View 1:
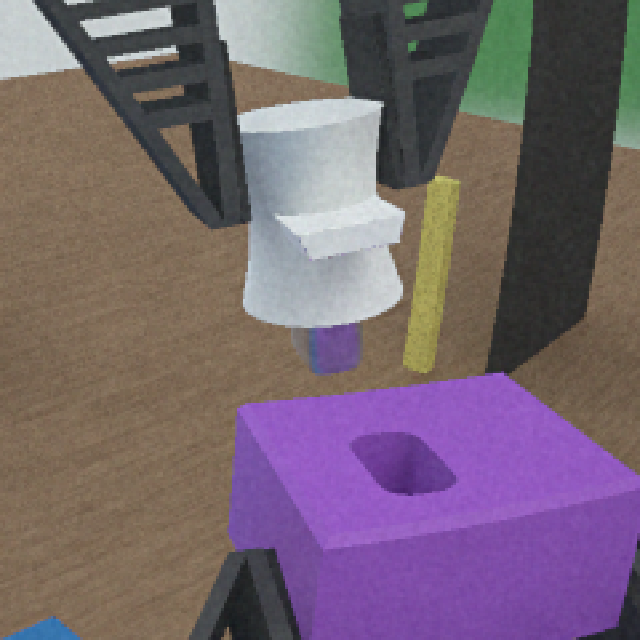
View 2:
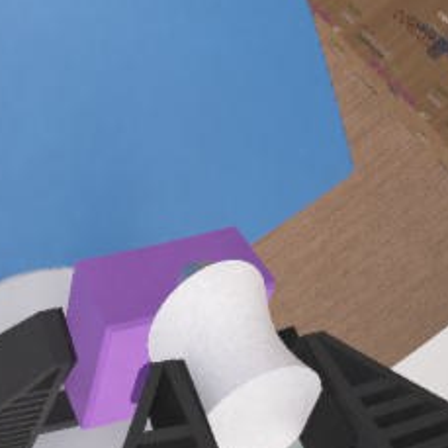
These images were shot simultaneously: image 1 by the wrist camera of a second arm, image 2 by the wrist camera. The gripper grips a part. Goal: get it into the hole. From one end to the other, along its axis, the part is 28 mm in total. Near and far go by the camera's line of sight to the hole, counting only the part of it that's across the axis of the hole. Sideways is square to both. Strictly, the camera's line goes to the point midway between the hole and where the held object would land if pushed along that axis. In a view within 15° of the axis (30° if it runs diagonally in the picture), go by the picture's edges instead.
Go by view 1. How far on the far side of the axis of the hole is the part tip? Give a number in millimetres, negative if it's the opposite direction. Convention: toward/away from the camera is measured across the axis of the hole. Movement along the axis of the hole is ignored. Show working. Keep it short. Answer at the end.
View 1: tip at [327, 356], hole at [401, 461]
View 2: tip at [191, 287], hole at [153, 380]
Let g be the gap along the axis, d the offset away from view 1's camera, and s the offset to the right in view 1
s ≈ -8.4 mm
In view 1 it looks 11.2 mm out along the axis: 0.9 g + 0.44 d + 0.02 s = 11.2
In view 2 it looks -9.9 mm out along the axis: 0.87 g - 0.34 d + 0.37 s = -9.9
Solving: g = 1.3 mm, d = 23.2 mm
Answer: 23.2

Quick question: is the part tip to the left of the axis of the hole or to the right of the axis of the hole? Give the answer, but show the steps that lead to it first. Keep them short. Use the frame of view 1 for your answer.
Tip at [327, 356], hole at [401, 461]
Gap along the axis ≈ 1.3 mm
Pushed straight in, it lands at [327, 367]
Its miss has a component of 82.4 px to the left
Scale that way ≈ 9.79 px/mm
Offset = 82.4 / 9.79 = 8.4 mm
Answer: left

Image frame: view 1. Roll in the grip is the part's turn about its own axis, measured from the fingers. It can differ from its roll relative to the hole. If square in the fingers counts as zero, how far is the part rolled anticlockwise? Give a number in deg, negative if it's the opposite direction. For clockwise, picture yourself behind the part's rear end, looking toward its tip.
-4

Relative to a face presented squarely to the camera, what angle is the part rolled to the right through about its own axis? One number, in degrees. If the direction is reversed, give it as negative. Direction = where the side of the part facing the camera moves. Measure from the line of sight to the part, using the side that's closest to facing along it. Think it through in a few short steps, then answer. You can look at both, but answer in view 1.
Across its tip, its midline runs from [303, 361] to [352, 351]
Square to the camera, that would run from [302, 360] to [353, 353]
So it's rolled about 13° to the right
Answer: 13

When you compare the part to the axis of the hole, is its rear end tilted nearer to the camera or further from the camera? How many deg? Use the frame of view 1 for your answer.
0 degrees

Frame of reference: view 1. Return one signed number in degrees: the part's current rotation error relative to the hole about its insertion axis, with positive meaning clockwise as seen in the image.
4

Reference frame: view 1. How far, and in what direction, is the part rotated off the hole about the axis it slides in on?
4 degrees clockwise

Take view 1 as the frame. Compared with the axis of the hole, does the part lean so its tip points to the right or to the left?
right

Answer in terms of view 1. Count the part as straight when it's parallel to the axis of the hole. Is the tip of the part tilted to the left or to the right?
The tip is tilted to the right.
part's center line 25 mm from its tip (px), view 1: [303, 138]
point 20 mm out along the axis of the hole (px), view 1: [420, 251]
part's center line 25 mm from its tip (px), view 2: [247, 413]
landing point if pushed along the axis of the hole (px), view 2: [188, 282]
